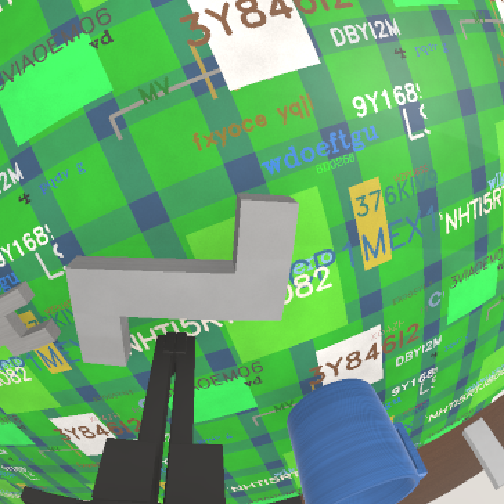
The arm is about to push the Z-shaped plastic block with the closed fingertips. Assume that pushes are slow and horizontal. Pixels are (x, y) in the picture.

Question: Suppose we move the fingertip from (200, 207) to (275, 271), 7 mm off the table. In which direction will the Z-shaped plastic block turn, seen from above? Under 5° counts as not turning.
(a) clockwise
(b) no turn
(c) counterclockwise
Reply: a
